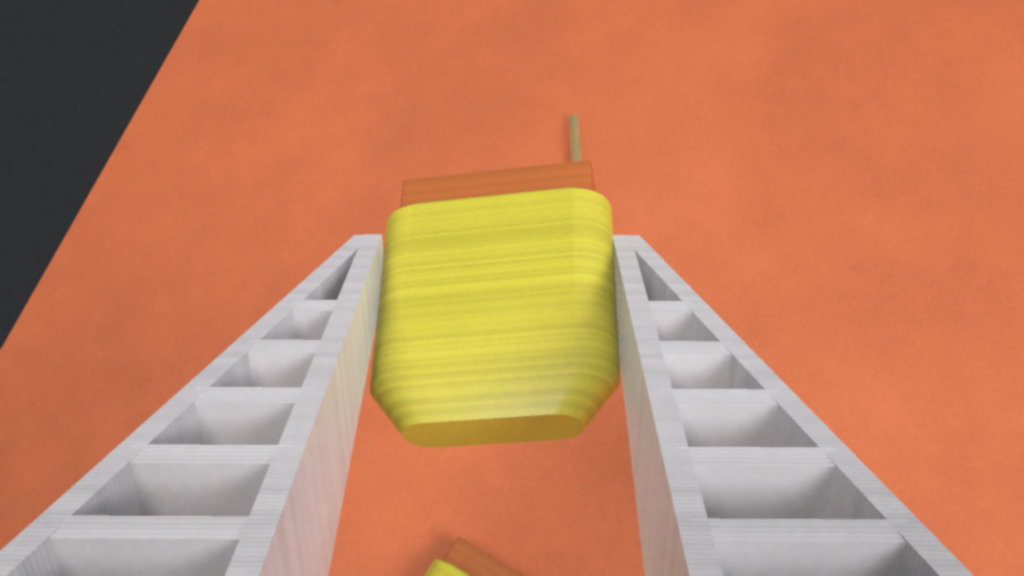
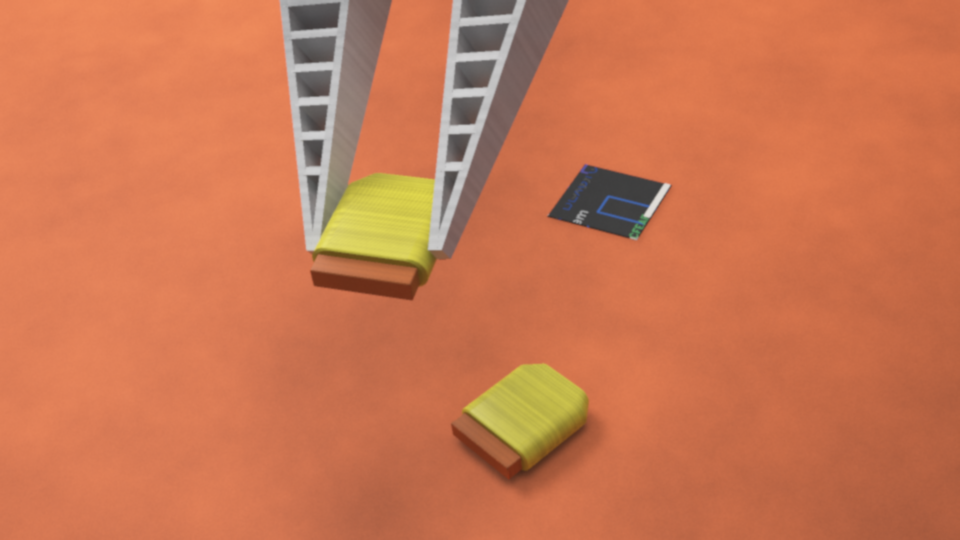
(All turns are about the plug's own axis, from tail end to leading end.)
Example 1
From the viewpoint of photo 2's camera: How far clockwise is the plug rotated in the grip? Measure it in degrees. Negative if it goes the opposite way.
+10

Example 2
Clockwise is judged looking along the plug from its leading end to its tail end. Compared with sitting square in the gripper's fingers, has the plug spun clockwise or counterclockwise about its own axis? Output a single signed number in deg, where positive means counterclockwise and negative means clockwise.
-10

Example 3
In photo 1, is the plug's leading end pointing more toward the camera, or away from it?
Away

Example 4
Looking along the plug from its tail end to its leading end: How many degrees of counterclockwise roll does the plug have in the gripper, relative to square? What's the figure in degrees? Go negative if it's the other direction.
+10
